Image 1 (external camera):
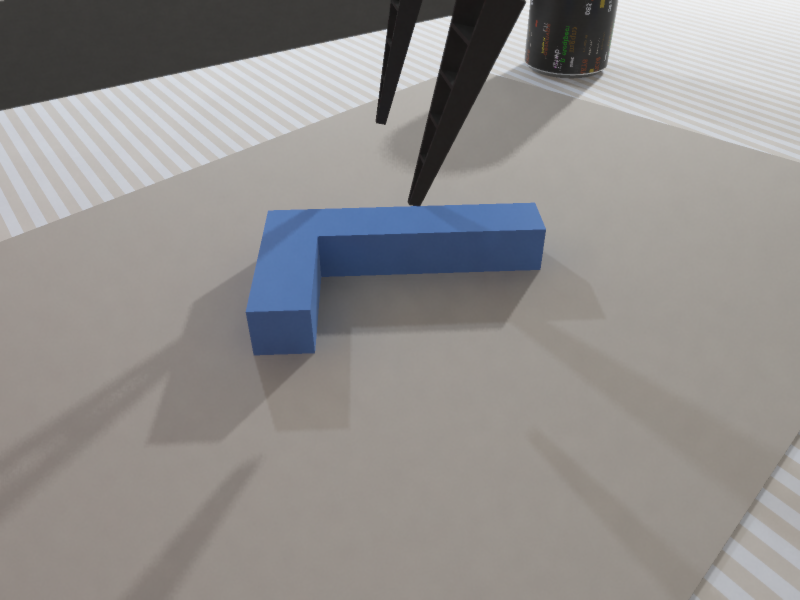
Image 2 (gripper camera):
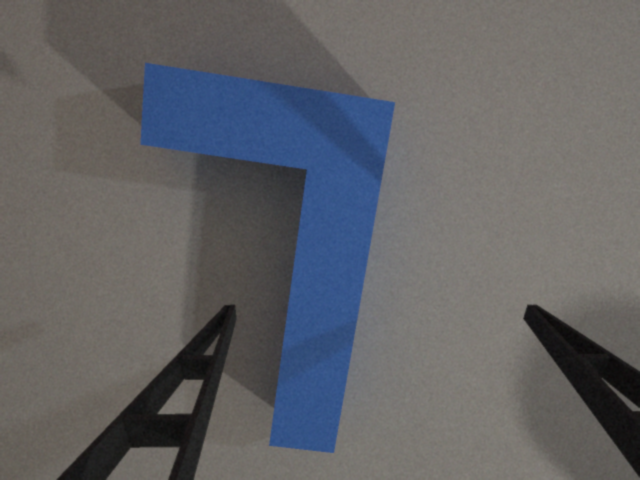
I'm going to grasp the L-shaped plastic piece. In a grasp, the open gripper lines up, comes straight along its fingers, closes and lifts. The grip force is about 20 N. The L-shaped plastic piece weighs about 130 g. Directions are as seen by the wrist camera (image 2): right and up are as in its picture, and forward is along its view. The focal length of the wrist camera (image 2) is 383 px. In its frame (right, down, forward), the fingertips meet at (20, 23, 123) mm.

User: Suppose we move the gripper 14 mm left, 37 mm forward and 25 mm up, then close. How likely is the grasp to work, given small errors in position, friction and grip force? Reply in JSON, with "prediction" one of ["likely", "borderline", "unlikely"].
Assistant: {"prediction": "likely"}

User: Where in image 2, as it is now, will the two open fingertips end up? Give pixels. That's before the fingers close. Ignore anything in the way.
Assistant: (221, 235) and (445, 235)

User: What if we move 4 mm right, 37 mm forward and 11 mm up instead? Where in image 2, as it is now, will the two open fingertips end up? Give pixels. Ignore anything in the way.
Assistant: (264, 269) and (486, 269)

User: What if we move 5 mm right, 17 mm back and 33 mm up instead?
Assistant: (240, 202) and (576, 203)
